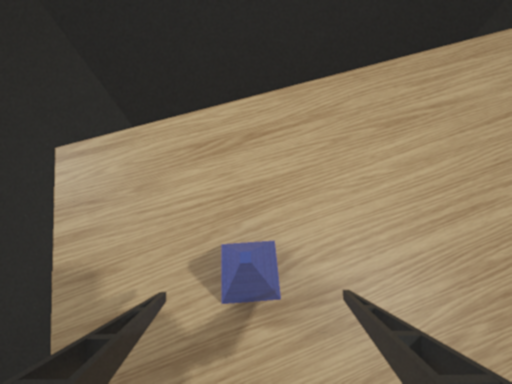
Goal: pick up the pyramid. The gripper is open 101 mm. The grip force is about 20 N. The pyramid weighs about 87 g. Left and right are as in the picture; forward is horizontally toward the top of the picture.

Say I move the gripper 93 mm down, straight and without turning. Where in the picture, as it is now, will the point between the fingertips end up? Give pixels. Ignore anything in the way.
(255, 294)

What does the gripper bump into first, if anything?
The table
